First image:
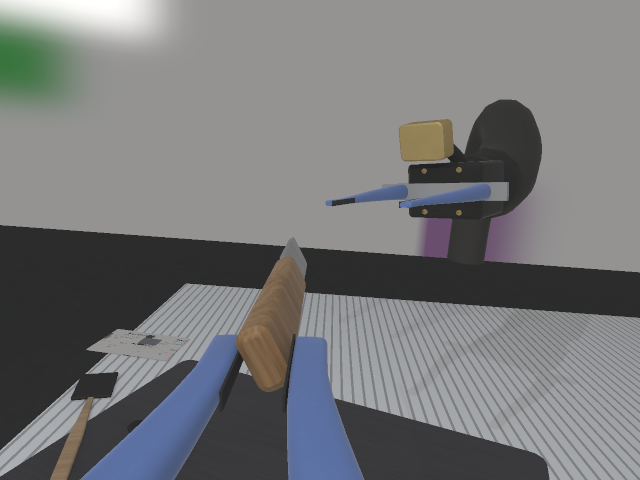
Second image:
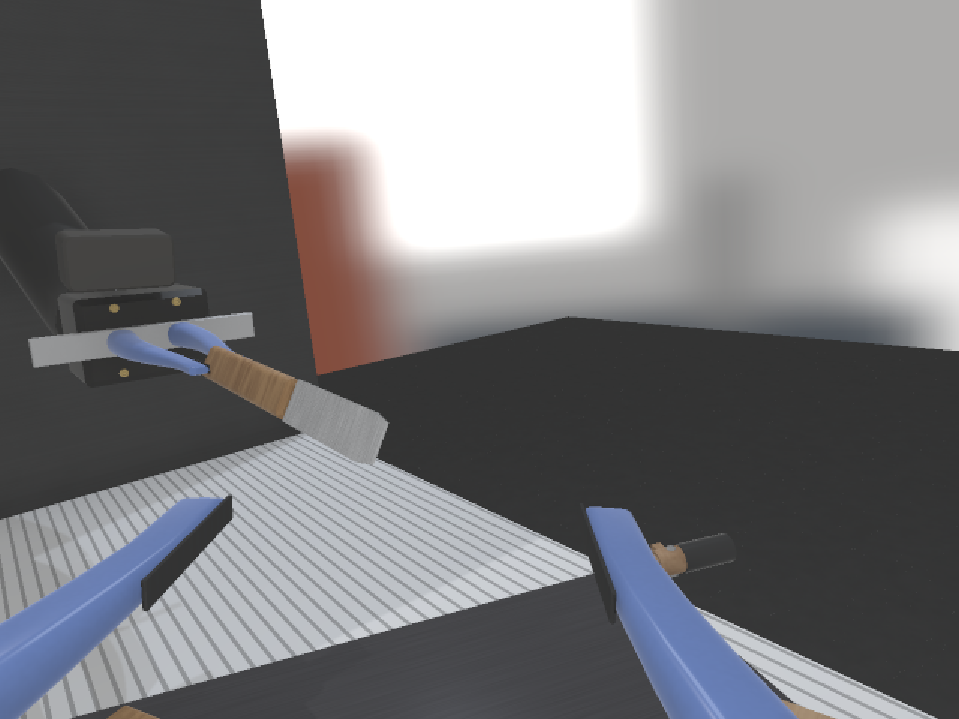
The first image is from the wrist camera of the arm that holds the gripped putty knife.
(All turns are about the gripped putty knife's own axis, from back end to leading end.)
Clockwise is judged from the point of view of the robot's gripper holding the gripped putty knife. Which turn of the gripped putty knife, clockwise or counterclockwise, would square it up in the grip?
Clockwise

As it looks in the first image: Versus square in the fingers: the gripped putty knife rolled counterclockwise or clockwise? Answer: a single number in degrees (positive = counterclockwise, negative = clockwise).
27

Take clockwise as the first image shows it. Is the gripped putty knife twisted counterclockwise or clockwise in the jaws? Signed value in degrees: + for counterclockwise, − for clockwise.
27

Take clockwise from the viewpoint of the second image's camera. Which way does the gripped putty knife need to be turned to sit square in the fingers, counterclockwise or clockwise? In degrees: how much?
Counterclockwise, 27 deg
